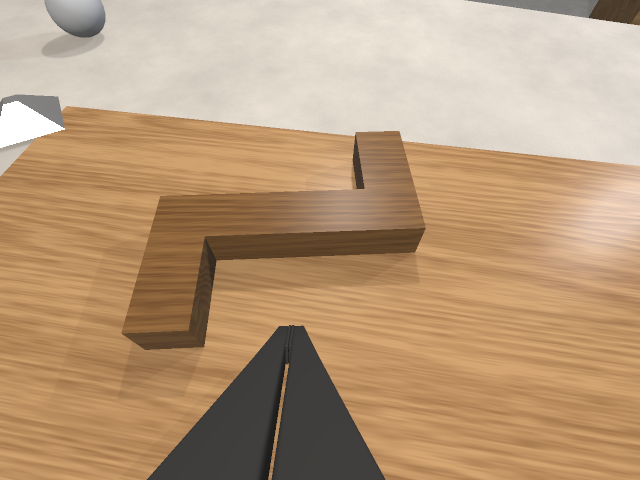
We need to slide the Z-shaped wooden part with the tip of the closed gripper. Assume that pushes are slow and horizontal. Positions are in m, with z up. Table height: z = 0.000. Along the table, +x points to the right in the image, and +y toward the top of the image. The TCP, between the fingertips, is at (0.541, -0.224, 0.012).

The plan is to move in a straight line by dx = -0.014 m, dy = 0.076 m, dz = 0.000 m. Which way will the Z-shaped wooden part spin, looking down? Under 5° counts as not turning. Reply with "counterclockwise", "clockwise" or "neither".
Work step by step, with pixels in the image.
The push goes from (291, 333) to (272, 187).
In the image, it goes mostly up.
The center of mass is at (290, 224).
The push's line passes left of the center of mass.
Pushing up, left of the center of mass, turns it clockwise.
Answer: clockwise
